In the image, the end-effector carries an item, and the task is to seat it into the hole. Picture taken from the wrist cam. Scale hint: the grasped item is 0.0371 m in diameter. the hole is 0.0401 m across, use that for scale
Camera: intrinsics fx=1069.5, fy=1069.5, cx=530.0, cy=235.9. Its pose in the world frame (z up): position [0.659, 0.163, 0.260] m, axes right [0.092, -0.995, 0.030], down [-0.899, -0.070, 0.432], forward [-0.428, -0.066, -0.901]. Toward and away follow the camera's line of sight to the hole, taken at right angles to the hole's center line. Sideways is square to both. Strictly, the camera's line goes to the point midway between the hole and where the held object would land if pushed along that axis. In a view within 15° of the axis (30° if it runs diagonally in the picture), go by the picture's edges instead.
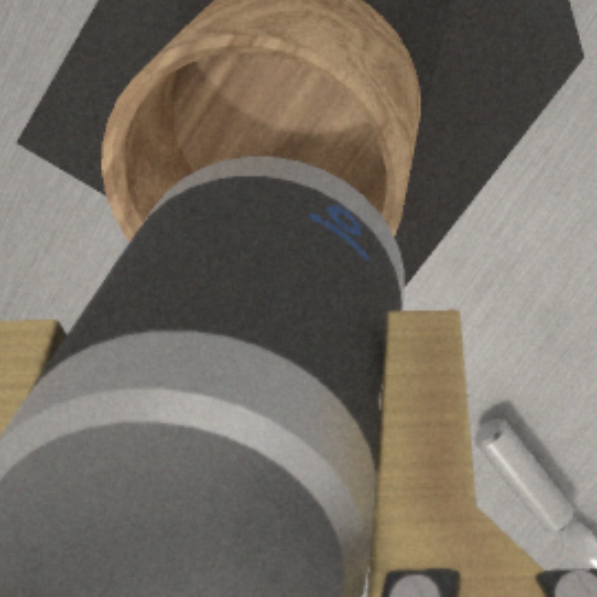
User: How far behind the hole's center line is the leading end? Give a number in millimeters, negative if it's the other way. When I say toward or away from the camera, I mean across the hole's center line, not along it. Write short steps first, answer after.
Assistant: Leading end at [274, 273], hole at [254, 182]
Gap along the axis ≈ 17.5 mm
Pushed straight in, it lands at [295, 221]
Its miss has a component of 19.7 px away from the viewer
Scale that way ≈ 5.81 px/mm
Offset = 19.7 / 5.81 = 3.4 mm
So: 3.4

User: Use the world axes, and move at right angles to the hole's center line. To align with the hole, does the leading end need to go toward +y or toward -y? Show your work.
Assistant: Move to the right ≈ -8.0 mm, along [-0.38, -0.92, 0.00]
Move away from the viewer ≈ -3.4 mm, along [-0.92, 0.38, 0.00]
y: -8.0 × -0.92 + -3.4 × 0.38 = 6.1 mm
So: +y

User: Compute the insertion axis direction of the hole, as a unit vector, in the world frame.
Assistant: [0.00, 0.00, -1.00]

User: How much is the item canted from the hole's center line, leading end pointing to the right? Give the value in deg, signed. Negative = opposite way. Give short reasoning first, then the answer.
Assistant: Leading end at [274, 273]
50 mm back along its center line: [187, 506]
If it were straight, that would be at [180, 506]
The difference has a component of 6.1 px to the right
At about 10.27 px/mm, that's 6.1 / 10.27 = 0.6 mm
Its back end leans asin(0.6 / 50) = 1° that way, so its leading end points to the left
So: -1

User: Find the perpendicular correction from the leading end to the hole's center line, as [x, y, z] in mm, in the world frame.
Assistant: [6.2, 6.1, 0.0]

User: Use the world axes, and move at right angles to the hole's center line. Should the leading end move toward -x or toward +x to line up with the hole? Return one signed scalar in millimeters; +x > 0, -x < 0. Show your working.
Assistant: Move to the right ≈ -8.0 mm, along [-0.38, -0.92, 0.00]
Move away from the viewer ≈ -3.4 mm, along [-0.92, 0.38, 0.00]
x: -8.0 × -0.38 + -3.4 × -0.92 = 6.2 mm
So: 6.2
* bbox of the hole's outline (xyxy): [121, 55, 385, 296]
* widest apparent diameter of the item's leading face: 238 px
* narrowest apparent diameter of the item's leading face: 203 px
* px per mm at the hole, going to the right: 6.7
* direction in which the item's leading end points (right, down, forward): [-0.04, -0.43, 0.90]
